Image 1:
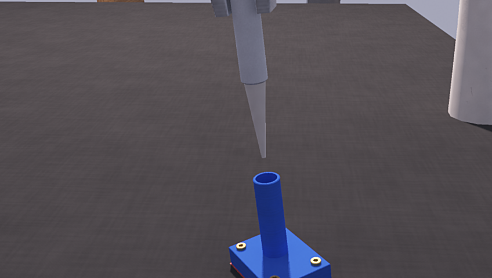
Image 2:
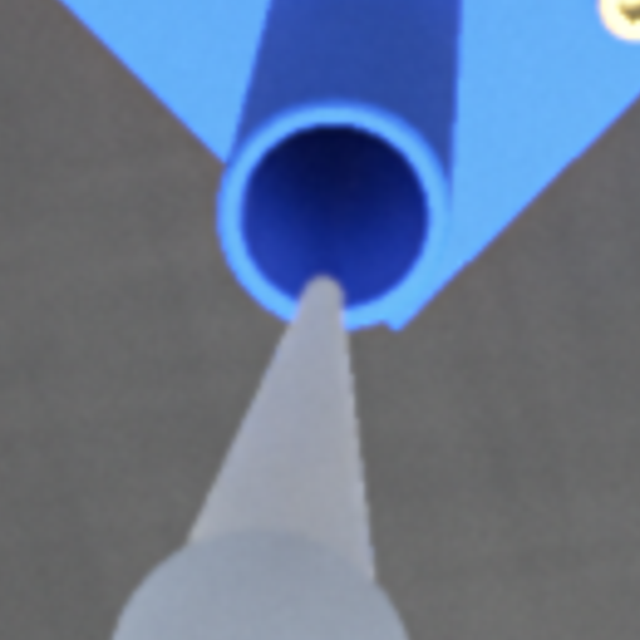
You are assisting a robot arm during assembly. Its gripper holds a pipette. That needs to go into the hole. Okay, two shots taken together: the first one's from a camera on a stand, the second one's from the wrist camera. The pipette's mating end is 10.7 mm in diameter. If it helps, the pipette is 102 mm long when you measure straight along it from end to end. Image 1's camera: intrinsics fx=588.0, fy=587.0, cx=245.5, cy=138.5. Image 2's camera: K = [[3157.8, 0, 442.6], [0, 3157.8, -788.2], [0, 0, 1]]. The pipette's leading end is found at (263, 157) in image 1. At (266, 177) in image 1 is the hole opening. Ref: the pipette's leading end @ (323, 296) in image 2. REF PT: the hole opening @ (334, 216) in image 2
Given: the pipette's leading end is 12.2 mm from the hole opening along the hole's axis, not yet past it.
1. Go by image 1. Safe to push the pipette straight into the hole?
Yes. It's lined up and straight, so guide it straight in.

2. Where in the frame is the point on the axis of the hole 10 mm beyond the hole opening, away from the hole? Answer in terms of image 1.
(264, 161)

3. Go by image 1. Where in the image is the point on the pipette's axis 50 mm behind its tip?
(252, 65)

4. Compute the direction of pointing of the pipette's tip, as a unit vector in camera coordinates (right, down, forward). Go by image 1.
[0.12, 0.91, 0.40]

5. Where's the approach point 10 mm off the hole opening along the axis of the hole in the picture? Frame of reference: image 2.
(324, 279)

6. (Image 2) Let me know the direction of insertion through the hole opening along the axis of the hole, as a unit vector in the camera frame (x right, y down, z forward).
[0.02, -0.05, 1.00]

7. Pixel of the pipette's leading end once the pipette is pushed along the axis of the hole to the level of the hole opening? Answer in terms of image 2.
(335, 218)

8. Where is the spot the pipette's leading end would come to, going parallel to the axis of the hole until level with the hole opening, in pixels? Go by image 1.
(266, 177)

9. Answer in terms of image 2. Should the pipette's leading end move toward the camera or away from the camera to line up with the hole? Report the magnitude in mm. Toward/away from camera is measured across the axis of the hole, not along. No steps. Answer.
0 mm

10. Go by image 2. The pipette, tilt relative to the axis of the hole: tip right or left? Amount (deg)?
0°

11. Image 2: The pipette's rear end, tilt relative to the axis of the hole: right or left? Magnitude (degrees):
0°
